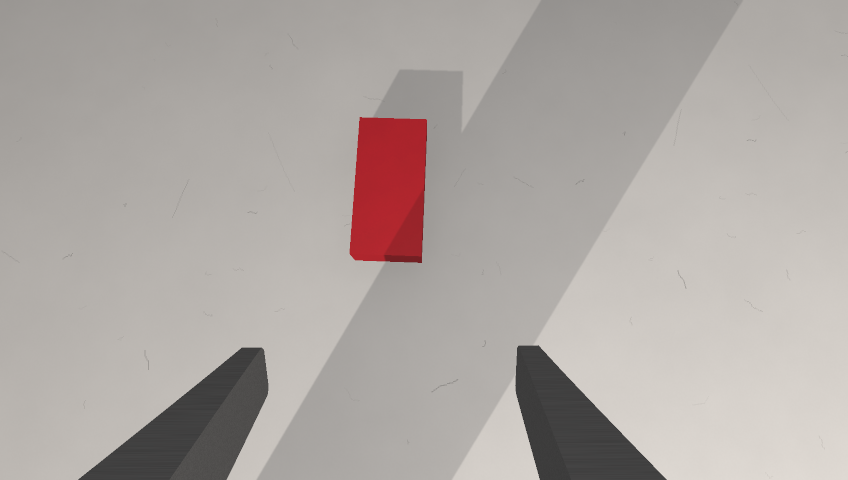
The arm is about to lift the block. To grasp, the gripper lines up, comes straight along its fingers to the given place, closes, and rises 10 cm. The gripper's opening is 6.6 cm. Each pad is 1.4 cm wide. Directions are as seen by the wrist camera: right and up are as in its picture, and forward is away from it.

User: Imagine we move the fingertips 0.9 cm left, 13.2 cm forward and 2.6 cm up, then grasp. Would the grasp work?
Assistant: Yes
